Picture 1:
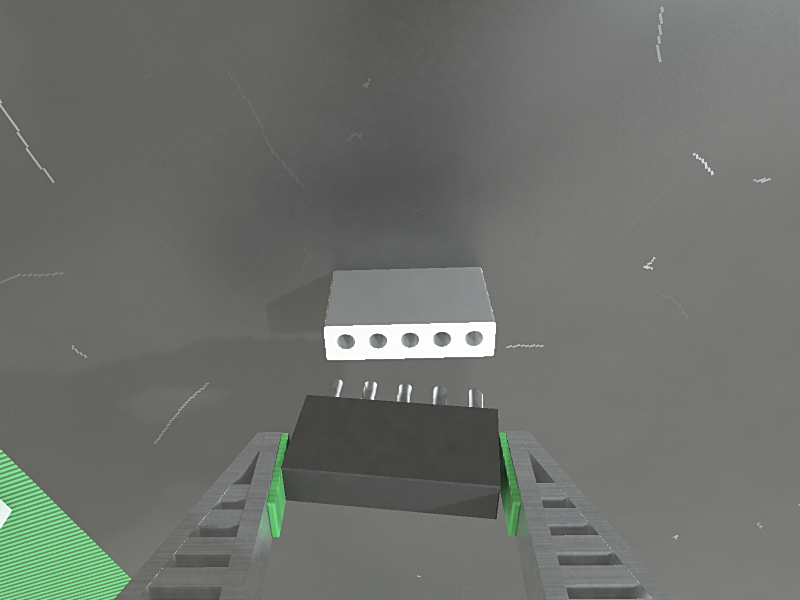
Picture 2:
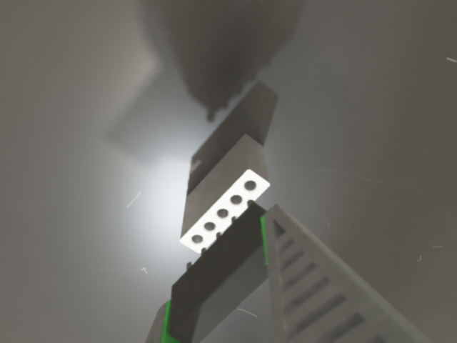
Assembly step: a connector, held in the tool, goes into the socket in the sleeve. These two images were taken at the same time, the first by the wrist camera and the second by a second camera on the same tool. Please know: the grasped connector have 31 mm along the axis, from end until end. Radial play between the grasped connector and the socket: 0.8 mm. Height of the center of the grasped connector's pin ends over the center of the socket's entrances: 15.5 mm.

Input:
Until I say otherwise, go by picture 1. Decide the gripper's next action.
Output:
Swing the connector's tail end 7° to the right, pivoting on its leading end. Move the connector 1 mm to the right and 2 mm toward the viewer. Then slide it straight in.
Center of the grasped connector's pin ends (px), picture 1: (405, 388)
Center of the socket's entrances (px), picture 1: (409, 341)
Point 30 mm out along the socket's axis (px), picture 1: (413, 424)
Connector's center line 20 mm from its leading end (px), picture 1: (395, 451)
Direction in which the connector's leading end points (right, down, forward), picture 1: [0.11, -0.52, 0.84]
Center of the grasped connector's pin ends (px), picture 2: (219, 235)
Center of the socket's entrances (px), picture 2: (222, 214)
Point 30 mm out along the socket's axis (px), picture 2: (222, 271)
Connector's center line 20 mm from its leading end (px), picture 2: (223, 273)
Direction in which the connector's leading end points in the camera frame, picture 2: [-0.07, -0.43, 0.90]
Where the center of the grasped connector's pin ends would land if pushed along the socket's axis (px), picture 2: (220, 208)
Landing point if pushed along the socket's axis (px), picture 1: (404, 349)
